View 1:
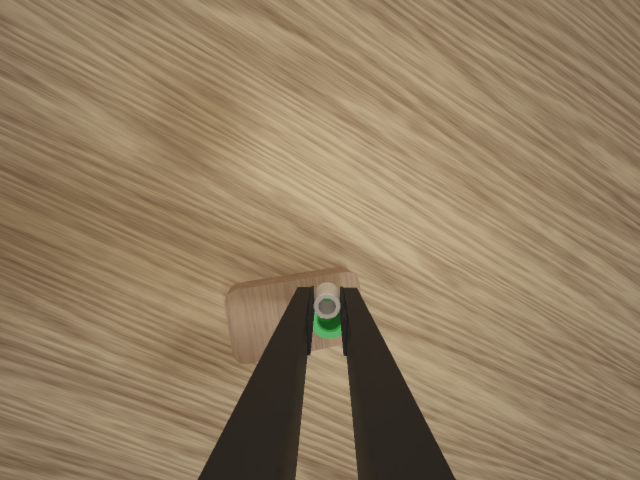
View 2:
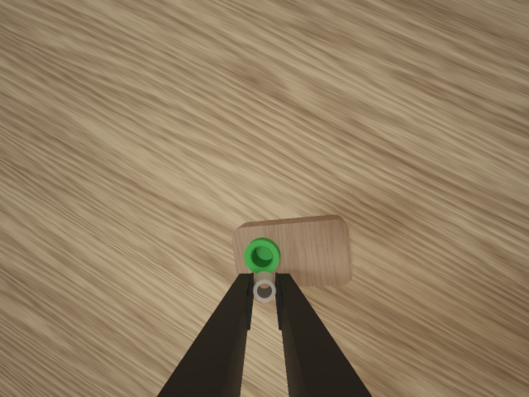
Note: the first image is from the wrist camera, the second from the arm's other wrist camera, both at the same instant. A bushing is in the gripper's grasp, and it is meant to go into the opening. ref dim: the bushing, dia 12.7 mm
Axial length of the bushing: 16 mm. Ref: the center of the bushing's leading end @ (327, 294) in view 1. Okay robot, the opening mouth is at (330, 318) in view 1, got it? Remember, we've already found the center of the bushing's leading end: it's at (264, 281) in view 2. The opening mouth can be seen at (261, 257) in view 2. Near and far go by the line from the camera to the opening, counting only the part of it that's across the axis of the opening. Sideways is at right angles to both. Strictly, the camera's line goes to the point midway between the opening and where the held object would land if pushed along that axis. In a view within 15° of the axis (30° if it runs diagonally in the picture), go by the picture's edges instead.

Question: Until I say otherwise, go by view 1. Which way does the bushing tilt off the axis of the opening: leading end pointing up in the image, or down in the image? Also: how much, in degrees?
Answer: up, 7 degrees

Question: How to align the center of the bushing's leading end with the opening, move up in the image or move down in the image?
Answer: down

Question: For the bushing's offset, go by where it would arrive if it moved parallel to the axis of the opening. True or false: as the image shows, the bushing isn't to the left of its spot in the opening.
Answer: False

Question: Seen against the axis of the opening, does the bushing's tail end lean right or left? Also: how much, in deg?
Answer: left, 11 degrees
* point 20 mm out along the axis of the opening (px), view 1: (339, 332)
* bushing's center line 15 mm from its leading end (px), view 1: (327, 305)
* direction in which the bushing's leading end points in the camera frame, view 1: [0.02, -0.20, 0.98]
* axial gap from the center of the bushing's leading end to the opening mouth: 2.8 mm
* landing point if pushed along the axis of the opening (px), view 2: (265, 279)
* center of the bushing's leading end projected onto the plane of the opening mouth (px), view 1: (326, 292)

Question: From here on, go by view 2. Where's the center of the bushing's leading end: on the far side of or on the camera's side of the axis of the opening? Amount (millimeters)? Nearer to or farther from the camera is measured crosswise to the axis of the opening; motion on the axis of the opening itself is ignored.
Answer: far side, 11.4 mm

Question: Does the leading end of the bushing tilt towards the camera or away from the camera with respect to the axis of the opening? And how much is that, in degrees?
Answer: away, 11 degrees
